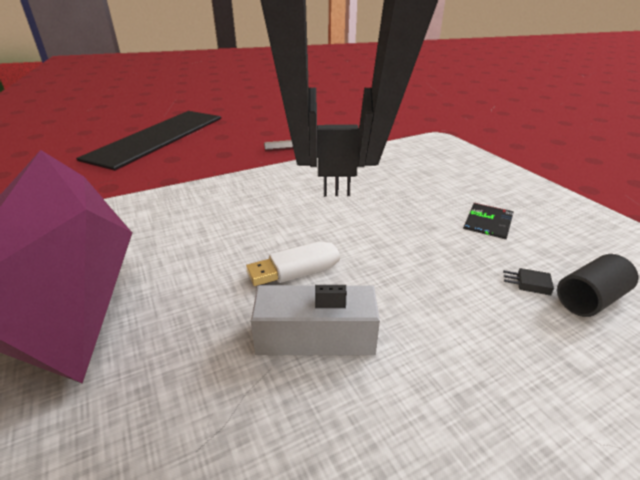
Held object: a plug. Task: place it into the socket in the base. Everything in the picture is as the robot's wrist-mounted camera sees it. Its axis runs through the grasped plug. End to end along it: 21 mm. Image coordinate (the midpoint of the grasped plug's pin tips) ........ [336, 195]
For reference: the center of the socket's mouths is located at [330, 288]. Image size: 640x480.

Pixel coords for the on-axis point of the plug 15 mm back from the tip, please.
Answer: [337, 147]

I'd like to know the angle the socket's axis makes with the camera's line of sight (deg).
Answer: 49

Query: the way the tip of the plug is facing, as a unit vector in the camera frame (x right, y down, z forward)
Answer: [0.01, 0.86, 0.51]

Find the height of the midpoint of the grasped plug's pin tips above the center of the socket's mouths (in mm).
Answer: 40.7

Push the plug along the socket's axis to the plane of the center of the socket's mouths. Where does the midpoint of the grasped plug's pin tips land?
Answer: [334, 296]

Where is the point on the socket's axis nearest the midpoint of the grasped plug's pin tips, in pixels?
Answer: [332, 189]

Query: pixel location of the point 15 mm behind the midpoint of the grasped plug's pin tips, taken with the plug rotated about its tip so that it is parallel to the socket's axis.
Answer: [338, 148]

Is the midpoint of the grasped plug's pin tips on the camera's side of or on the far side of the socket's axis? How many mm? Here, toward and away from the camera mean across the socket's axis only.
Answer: 4.1 mm to the camera's side

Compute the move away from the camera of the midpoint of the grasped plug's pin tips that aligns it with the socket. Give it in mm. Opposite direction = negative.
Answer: 4.1

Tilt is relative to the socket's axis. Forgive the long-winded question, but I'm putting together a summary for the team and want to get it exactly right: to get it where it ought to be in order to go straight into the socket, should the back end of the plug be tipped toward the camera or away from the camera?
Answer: Toward

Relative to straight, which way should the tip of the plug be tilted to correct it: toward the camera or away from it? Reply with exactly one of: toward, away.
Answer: away
